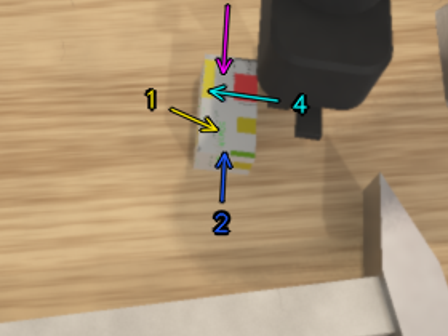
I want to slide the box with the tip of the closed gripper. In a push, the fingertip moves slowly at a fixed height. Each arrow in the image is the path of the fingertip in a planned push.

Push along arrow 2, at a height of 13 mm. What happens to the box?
It slides along with almost no turn.

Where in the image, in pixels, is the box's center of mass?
[226, 113]
